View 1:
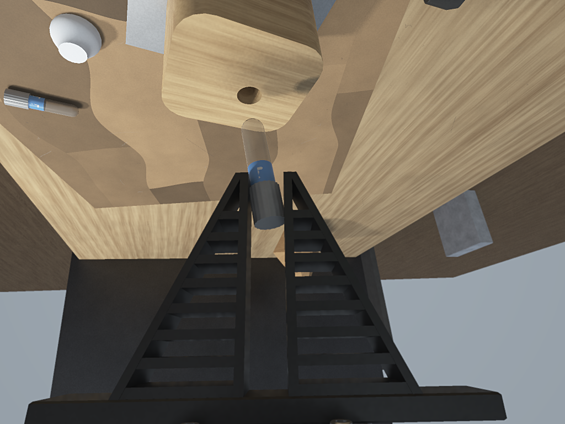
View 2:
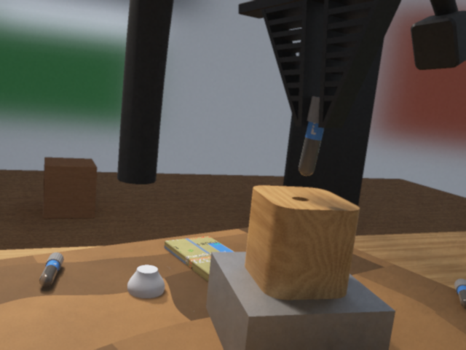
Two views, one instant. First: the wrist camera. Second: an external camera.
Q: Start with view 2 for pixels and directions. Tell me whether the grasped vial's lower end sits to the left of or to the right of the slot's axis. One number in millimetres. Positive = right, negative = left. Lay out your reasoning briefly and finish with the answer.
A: Leading end at (304, 175), slot at (300, 199)
Gap along the axis ≈ 12.8 mm
Pushed straight in, it lands at (301, 198)
Its miss has a component of 1.2 px right
Scale that way ≈ 1.9 px/mm
Offset = 1.2 / 1.9 = 0.6 mm
So: 0.6
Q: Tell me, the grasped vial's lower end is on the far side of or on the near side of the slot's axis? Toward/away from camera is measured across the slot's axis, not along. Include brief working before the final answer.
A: View 2: leading end at (304, 175), slot at (300, 199)
View 1: leading end at (251, 121), slot at (249, 95)
Let g be the gap along the axis, d the offset away from view 2's camera, and s the offset to the right in view 2
s ≈ 0.6 mm
In view 2 it looks 12.6 mm out along the axis: 0.98 g + 0.21 d = 12.6
In view 1 it looks 0.0 mm across the axis (right is positive): -0.67 d + 0.74 s = 0.0
Solving: g = 12.7 mm, d = 0.7 mm
So: far side
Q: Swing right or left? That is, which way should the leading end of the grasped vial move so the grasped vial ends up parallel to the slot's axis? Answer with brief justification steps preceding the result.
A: Leading end at (304, 175)
30 mm back along its center line: (317, 119)
If it were straight, that would be at (312, 118)
The difference has a component of 5.2 px right
At about 1.97 px/mm, that's 5.2 / 1.97 = 2.6 mm
Its tail end leans asin(2.6 / 30) = 5° that way, so its leading end points left
So: right
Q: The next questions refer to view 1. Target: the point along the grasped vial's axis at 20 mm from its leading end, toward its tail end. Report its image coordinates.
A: (259, 167)
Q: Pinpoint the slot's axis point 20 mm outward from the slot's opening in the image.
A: (252, 139)
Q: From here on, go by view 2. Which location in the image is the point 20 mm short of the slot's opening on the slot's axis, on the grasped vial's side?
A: (305, 162)
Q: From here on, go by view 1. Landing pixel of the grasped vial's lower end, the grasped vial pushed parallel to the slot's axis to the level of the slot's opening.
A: (249, 94)
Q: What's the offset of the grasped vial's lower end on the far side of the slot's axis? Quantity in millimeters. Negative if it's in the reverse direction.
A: -1.0
